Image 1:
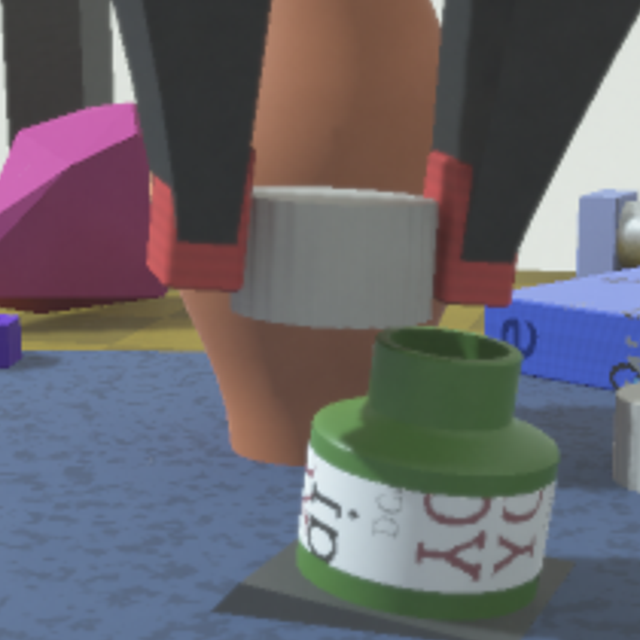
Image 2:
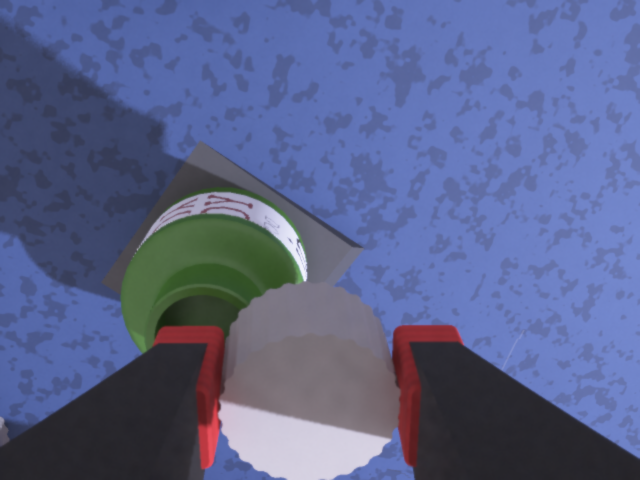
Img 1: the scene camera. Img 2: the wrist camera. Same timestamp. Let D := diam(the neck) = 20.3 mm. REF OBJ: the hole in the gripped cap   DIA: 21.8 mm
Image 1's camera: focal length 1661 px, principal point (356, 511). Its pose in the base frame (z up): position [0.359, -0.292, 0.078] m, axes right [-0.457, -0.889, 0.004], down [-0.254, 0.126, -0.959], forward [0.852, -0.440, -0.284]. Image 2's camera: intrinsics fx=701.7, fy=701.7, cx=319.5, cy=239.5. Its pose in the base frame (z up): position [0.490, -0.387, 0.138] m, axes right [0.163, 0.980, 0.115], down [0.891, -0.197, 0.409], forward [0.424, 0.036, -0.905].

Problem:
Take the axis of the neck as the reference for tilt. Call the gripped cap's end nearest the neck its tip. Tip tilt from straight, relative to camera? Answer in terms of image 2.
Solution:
4° toward the camera.
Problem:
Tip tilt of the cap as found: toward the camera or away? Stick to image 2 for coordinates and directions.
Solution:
As found, the tip is tilted 4° toward the camera.
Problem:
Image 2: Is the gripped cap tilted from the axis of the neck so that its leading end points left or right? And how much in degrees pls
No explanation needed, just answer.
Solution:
left, 3 degrees
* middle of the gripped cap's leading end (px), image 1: (330, 312)
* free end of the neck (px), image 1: (449, 343)
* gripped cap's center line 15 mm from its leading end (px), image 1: (335, 197)
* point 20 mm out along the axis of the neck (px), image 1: (470, 196)
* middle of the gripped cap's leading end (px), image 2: (306, 352)
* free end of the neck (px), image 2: (204, 339)
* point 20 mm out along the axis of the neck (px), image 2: (184, 407)
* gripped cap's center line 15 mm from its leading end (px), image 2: (310, 410)
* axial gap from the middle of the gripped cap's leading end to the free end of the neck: 3 mm
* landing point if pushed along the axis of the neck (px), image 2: (306, 343)
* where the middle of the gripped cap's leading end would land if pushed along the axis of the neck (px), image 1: (327, 336)
